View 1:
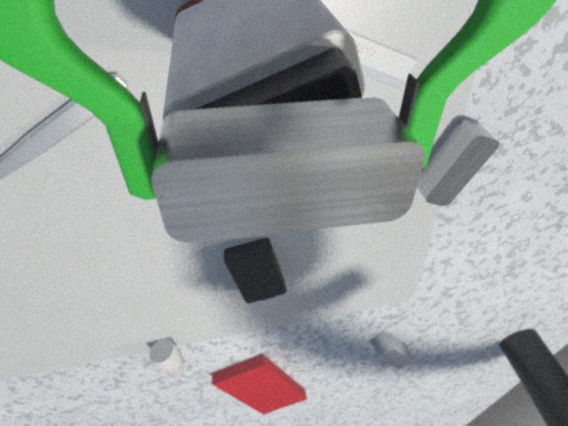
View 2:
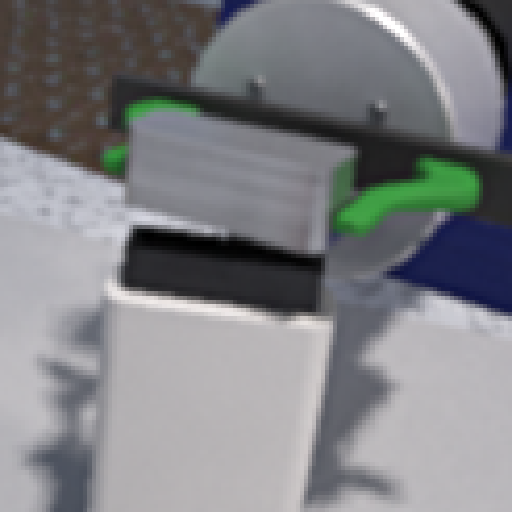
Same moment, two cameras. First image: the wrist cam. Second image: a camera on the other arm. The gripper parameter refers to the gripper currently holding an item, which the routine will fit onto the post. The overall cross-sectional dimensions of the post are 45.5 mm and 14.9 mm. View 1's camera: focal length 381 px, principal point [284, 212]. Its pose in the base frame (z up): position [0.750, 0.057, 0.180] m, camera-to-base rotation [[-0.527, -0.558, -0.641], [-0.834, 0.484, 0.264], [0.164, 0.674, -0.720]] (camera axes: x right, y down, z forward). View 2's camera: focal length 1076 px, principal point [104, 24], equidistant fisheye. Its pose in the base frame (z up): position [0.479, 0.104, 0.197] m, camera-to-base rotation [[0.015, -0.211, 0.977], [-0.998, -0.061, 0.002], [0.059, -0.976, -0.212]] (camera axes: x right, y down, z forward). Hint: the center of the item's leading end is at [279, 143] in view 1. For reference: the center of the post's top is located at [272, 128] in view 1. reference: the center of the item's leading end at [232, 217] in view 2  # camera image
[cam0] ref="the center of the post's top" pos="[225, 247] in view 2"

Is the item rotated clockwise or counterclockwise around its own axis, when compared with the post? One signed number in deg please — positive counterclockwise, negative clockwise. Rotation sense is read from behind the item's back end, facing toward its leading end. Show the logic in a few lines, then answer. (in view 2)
Across its leading end, its midline runs from [137, 192] to [335, 243]
Matched to the post, that would run from [123, 203] to [343, 230]
So it's rolled about 21° clockwise
=> -21

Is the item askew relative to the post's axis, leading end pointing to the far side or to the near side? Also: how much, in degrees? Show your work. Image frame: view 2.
If it were straight, the item would be seen about 68° from end-on
It's seen about 70° from end-on
Its back end leans 70 - 68 = 2° to the far side, so its leading end points to the near side
=> Near side, 2°

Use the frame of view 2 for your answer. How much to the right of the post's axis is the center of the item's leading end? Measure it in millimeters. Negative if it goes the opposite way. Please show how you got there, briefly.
Leading end at [232, 217], post at [225, 247]
Gap along the axis ≈ 7.5 mm
Pushed straight on, it lands at [229, 247]
Its miss has a component of 3.5 px right
Scale that way ≈ 4.39 px/mm
Offset = 3.5 / 4.39 = 0.8 mm
=> +0.8
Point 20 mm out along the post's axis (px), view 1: [285, 178]
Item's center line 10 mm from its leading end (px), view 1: [286, 168]
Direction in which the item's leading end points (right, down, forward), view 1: [-0.15, -0.65, 0.74]
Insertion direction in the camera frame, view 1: [-0.16, -0.67, 0.72]
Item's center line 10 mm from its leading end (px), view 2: [236, 175]
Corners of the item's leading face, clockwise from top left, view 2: [115, 203], [158, 182], [351, 230], [318, 257]
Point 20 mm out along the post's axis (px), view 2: [234, 165]
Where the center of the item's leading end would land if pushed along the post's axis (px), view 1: [274, 126]
